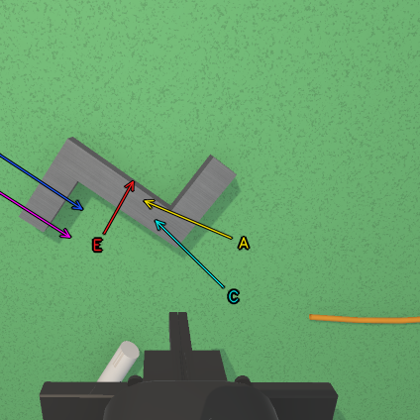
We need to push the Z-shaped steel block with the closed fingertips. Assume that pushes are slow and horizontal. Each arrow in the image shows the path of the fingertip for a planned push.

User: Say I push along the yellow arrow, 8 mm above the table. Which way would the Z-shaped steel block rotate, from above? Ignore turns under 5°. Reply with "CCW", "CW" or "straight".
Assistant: straight

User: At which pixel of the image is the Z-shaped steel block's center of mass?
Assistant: (126, 193)

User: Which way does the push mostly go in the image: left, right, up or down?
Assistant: left
